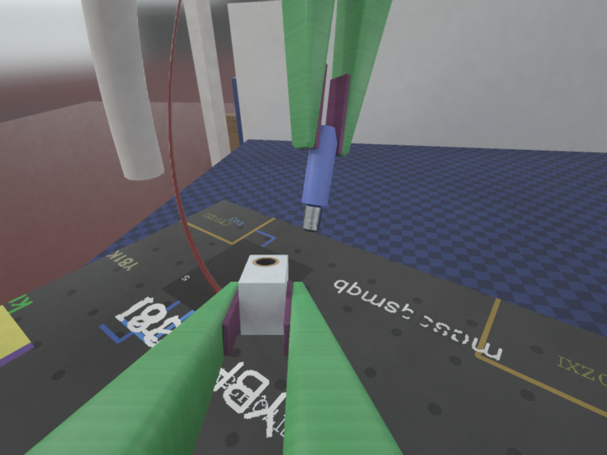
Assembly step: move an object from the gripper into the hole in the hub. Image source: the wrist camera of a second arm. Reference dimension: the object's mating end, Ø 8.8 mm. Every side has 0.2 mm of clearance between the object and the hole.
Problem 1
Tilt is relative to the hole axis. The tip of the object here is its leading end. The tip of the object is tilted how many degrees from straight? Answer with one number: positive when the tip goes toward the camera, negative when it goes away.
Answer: +7°
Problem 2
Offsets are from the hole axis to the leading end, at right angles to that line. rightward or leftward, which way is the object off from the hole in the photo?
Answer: rightward
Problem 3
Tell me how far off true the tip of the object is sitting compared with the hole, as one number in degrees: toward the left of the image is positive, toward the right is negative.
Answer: 8°
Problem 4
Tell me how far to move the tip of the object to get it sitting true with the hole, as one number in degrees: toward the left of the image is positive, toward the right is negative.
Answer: -8°
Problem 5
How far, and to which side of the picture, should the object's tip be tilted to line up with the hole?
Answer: 8° to the right
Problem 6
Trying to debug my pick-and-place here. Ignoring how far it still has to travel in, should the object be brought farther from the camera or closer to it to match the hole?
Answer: Closer
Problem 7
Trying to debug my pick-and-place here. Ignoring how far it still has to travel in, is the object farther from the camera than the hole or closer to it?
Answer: Farther
